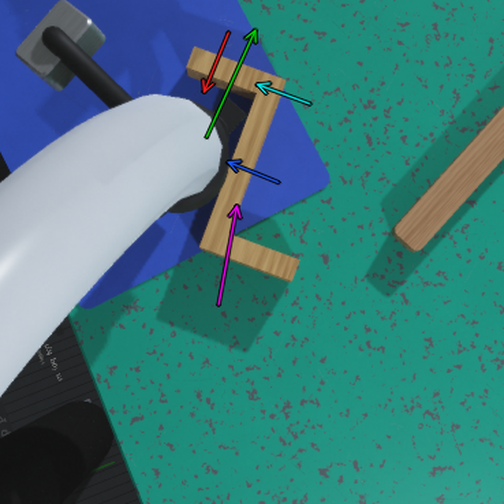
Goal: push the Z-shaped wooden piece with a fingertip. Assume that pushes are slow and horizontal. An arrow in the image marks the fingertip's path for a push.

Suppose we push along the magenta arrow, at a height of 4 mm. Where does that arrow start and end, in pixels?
From [218, 304] to [236, 206]

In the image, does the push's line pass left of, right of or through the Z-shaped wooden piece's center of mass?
Through it

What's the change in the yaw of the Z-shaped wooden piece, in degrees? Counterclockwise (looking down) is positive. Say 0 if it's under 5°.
0
